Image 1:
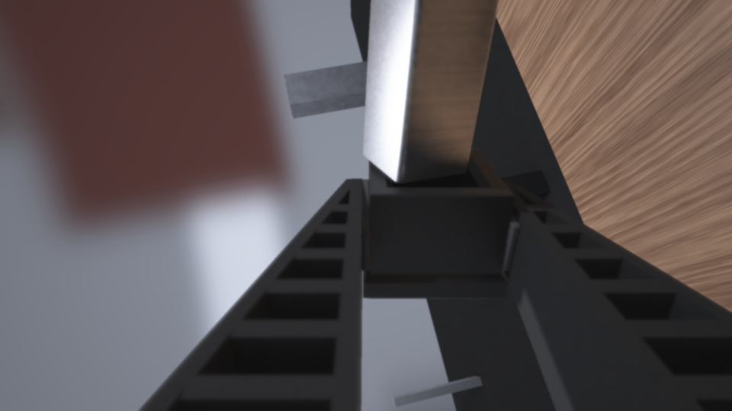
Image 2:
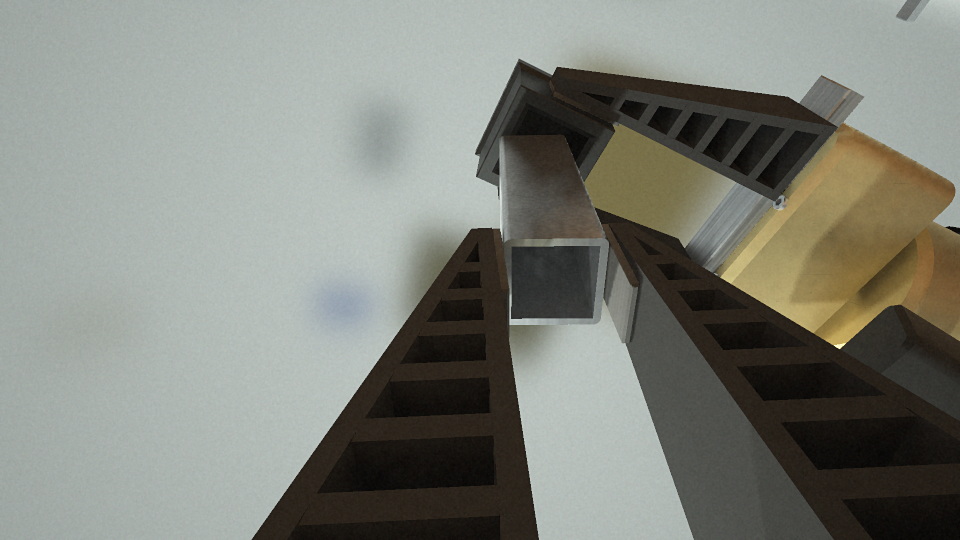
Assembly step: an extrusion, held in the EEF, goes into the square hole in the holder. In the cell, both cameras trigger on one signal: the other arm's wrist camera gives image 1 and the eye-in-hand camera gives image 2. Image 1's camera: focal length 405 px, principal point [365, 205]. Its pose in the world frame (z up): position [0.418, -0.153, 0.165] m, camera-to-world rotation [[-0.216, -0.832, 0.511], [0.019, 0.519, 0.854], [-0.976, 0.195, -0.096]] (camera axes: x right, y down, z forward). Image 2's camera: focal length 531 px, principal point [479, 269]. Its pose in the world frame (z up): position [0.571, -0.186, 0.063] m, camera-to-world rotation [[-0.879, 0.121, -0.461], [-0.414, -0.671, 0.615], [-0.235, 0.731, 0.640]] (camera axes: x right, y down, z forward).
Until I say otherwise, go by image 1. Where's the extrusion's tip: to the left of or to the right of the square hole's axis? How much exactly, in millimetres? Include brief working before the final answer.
Tip at [412, 162], square hole at [431, 168]
Gap along the axis ≈ 1.0 mm
Pushed straight in, it lands at [412, 165]
Its miss has a component of 19.4 px to the left
Scale that way ≈ 3.99 px/mm
Offset = 19.4 / 3.99 = 4.9 mm
Answer: 4.9 mm left
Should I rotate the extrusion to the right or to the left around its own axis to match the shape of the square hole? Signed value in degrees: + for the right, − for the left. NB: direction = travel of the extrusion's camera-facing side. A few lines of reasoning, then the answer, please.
Across its tip, its midline runs from [377, 167] to [445, 157]
Matched to the square hole, that would run from [373, 160] to [451, 164]
So it's rolled about 26° to the right
Answer: -26
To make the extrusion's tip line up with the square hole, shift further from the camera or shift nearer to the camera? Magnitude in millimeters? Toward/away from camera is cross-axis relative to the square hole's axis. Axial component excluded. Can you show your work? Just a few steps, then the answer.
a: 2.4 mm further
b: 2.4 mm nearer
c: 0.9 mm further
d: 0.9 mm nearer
Image 1: tip at [412, 162], square hole at [431, 168]
Image 2: tip at [531, 167], square hole at [543, 155]
Let g be the gap along the axis, d the offset away from image 1's camera, and s the offset to the right in image 1
s ≈ -4.9 mm
In image 1 it looks 1.2 mm out along the axis: 0.93 g + 0.36 d + 0.01 s = 1.2
In image 2 it looks 3.2 mm out along the axis: 0.35 g - 0.62 d - 0.7 s = 3.2
Solving: g = 1.0 mm, d = 0.9 mm
Answer: d
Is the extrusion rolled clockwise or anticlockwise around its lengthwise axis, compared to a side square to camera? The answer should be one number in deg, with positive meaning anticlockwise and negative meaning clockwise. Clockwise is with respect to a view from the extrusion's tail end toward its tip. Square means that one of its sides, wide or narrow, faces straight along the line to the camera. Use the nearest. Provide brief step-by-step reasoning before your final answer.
Across its tip, its midline runs from [377, 167] to [445, 157]
Square to the camera, that would run from [373, 158] to [452, 166]
So it's rolled about 34° anticlockwise
Answer: 34
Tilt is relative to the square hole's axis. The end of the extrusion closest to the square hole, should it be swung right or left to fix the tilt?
It should be swung right.
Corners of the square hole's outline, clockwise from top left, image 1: [389, 154], [463, 154], [483, 184], [393, 184]
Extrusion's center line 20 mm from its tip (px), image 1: [422, 81]
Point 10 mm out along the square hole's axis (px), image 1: [434, 129]
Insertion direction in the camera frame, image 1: [0.00, 0.89, 0.45]
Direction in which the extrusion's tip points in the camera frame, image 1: [-0.06, 0.88, 0.47]
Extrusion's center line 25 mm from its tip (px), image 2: [537, 198]
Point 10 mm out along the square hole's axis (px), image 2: [544, 167]
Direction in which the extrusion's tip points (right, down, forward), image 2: [0.02, -0.50, 0.86]
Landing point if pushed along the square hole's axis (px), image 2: [531, 166]
